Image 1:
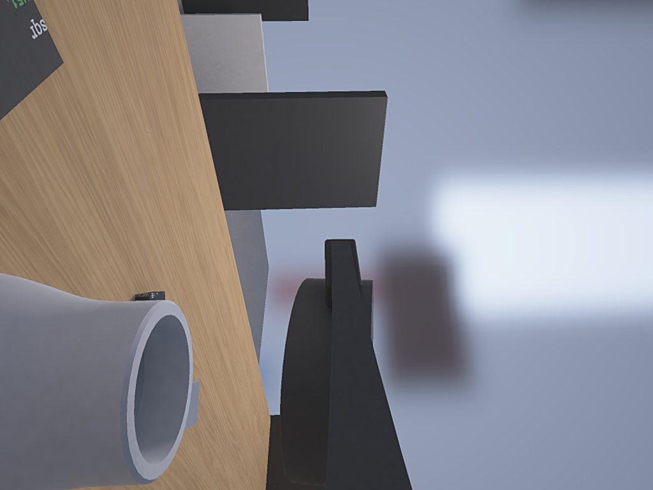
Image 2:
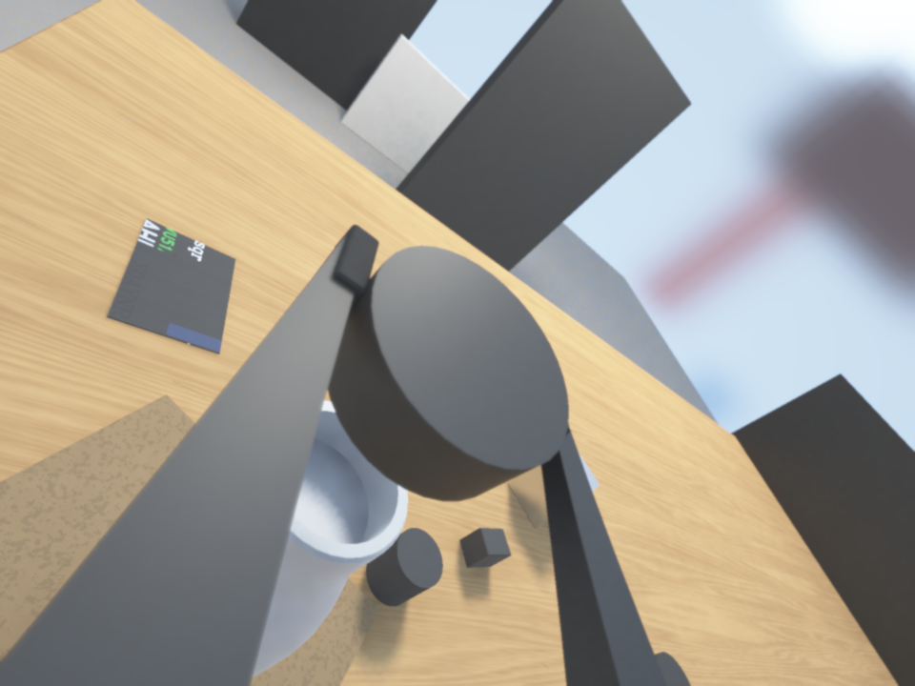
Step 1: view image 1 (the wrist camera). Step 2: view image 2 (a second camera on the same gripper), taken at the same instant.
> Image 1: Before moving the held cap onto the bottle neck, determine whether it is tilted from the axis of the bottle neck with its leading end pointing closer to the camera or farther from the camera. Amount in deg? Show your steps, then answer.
If it were straight, the held cap would be seen about 88° from end-on
It's seen about 80° from end-on
Its tail end leans 88 - 80 = 8° closer to the camera, so its leading end points farther from the camera
Answer: farther, 8°

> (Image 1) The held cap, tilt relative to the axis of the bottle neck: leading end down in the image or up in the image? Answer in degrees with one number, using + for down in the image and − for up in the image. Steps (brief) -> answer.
Leading end at (303, 372)
10 mm back along its center line: (344, 374)
If it were straight, that would be at (344, 370)
The difference has a component of 4.1 px down in the image
At about 4.38 px/mm, that's 4.1 / 4.38 = 0.9 mm
Its tail end leans asin(0.9 / 10) = 5° that way, so its leading end points up in the image
Answer: -5

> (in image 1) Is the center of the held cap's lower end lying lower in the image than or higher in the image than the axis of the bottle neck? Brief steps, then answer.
Leading end at (303, 372), bottle neck at (166, 384)
Gap along the axis ≈ 32.7 mm
Pushed straight on, it lands at (167, 377)
Its miss has a component of 7.5 px up in the image
Scale that way ≈ 4.46 px/mm
Offset = 7.5 / 4.46 = 1.7 mm
Answer: higher
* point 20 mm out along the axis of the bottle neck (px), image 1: (250, 381)
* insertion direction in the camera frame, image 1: [-1.00, 0.03, -0.03]
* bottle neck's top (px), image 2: (341, 472)
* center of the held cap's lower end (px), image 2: (428, 388)
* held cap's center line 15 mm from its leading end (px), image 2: (477, 350)
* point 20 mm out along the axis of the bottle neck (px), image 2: (394, 427)
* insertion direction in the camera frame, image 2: [-0.67, 0.59, 0.45]
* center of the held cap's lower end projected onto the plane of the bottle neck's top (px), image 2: (337, 465)

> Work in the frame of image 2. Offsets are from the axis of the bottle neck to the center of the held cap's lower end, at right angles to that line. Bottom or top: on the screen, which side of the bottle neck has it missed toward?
top

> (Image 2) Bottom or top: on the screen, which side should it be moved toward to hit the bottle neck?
bottom

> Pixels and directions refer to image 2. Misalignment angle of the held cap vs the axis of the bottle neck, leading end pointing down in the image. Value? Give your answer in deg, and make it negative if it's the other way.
-2
